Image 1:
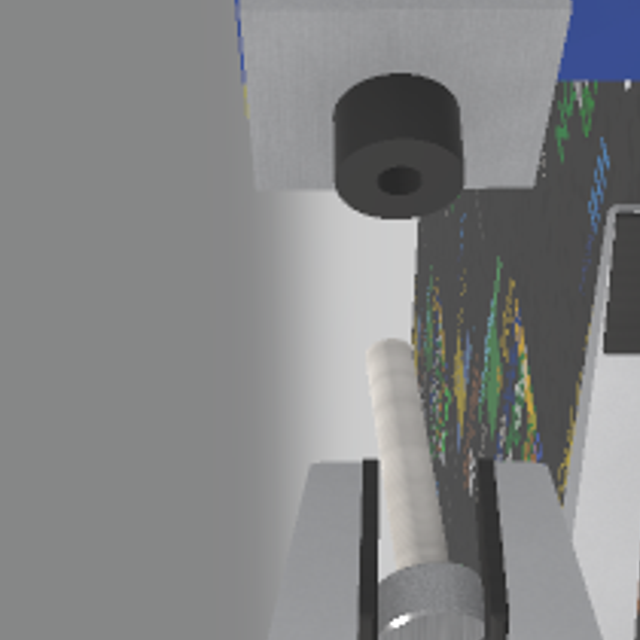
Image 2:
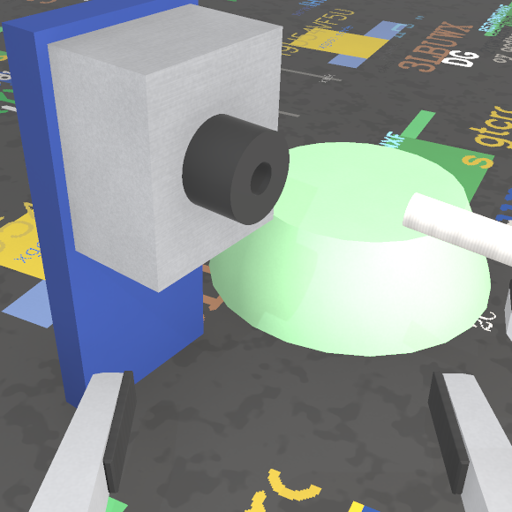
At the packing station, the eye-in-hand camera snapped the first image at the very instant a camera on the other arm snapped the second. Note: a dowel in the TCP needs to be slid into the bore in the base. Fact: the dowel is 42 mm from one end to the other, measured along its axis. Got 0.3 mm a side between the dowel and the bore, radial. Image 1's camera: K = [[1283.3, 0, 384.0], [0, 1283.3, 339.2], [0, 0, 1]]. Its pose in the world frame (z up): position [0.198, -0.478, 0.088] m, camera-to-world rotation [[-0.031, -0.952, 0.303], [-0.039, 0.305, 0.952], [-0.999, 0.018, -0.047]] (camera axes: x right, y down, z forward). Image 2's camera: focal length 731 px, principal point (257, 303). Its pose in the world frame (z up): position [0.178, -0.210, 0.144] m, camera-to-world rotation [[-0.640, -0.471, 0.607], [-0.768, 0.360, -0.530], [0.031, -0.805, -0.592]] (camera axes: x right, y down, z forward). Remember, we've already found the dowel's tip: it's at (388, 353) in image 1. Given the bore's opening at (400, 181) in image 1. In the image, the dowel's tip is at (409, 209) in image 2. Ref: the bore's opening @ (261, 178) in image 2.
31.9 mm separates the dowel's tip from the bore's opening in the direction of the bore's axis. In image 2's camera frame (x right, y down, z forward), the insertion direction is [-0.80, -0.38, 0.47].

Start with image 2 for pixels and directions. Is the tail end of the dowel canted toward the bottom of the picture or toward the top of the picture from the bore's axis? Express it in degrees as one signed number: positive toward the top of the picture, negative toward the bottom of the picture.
0
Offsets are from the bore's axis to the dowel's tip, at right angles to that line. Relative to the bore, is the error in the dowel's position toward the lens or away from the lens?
Away from the lens
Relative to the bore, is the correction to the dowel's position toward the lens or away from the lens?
Toward the lens
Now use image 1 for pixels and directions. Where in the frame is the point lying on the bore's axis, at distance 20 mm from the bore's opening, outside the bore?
(406, 291)
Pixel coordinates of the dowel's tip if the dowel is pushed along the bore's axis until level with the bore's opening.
(380, 169)
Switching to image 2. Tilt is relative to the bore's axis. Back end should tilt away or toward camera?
toward
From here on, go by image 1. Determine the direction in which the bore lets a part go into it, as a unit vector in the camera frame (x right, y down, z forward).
[-0.04, -0.86, 0.51]
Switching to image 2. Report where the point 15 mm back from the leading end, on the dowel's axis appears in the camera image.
(489, 238)
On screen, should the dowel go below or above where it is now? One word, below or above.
below
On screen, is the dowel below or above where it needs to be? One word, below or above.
above
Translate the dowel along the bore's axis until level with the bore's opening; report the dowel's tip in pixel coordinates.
(270, 159)
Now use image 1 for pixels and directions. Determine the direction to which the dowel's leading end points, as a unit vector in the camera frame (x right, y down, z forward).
[-0.13, -0.78, 0.61]
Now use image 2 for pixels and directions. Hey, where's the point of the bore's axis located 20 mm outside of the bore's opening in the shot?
(344, 209)
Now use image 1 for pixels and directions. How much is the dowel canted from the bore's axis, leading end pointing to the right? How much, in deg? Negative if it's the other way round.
-5
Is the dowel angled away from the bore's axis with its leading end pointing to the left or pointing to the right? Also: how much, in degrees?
left, 5°
